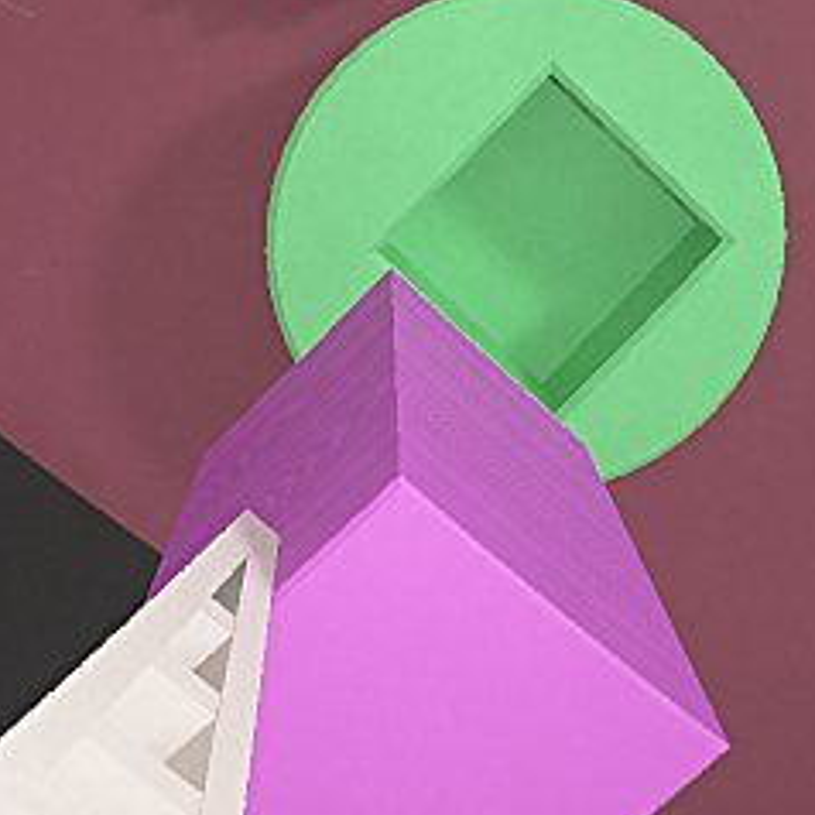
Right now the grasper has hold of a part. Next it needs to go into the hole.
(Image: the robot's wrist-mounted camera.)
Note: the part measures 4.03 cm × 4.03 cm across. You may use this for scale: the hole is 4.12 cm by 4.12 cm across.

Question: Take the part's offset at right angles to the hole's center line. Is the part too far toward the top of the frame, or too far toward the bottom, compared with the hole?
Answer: Too far toward the bottom

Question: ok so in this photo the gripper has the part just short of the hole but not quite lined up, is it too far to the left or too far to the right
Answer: too far to the left

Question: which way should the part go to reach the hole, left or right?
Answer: right

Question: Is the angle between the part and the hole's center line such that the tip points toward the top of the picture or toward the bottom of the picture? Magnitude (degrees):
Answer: Up, 1°

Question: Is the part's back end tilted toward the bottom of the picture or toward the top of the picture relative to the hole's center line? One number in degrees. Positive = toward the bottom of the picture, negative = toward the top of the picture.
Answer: 1

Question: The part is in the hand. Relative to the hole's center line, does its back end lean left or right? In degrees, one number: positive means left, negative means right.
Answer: -1

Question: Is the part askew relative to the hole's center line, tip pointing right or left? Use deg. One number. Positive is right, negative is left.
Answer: -1
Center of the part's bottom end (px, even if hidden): (395, 450)
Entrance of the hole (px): (554, 248)
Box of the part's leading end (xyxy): [211, 272, 579, 613]
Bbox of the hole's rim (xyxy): [377, 72, 725, 417]
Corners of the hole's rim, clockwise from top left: (552, 72), (725, 241), (554, 417), (377, 253)
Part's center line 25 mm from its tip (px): (397, 513)
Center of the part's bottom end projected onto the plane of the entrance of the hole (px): (396, 406)
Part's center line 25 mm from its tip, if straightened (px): (394, 510)
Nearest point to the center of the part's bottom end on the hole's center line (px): (573, 274)
